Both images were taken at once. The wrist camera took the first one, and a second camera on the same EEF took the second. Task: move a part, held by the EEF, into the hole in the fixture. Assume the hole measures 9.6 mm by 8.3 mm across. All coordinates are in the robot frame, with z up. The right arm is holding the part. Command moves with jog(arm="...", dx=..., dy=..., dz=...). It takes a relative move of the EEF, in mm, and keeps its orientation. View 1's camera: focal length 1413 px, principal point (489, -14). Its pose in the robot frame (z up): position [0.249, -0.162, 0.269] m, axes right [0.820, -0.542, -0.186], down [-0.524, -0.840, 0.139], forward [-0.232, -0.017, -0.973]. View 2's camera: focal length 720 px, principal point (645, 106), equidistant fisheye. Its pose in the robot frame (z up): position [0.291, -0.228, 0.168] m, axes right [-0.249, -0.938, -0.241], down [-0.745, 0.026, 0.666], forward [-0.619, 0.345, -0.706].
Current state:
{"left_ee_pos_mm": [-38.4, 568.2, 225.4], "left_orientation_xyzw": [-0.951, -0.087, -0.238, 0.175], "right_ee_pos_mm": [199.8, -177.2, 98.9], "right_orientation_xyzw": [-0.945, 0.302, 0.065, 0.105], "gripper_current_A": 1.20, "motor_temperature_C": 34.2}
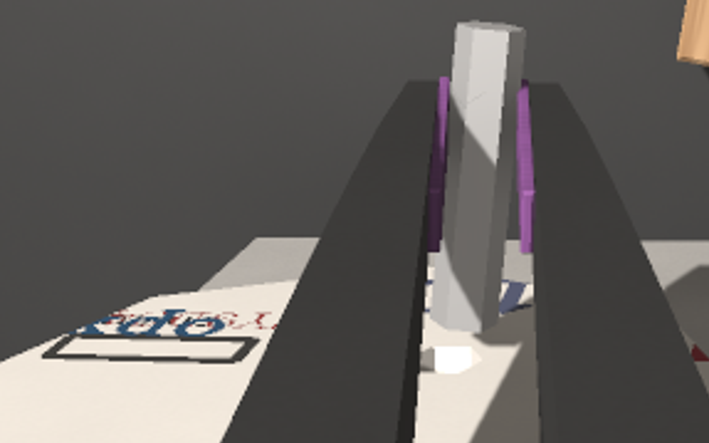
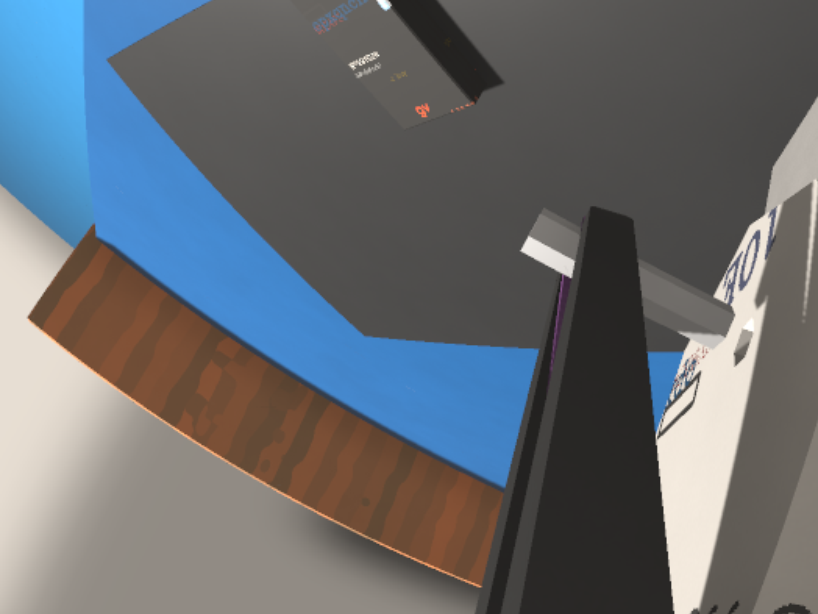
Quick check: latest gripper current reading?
1.20 A
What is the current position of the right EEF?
[199.8, -177.2, 98.9]
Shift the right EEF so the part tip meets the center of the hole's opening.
jog(arm="right", dx=-4.8, dy=-3.0, dz=-0.1)
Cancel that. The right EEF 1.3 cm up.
jog(arm="right", dx=0.0, dy=0.0, dz=13.0)
